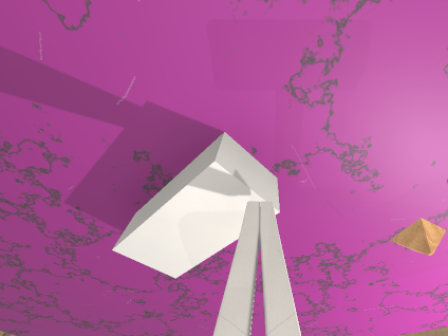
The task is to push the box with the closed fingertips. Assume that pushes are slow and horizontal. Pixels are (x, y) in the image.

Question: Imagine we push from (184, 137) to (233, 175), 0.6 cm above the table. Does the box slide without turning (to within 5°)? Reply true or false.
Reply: false
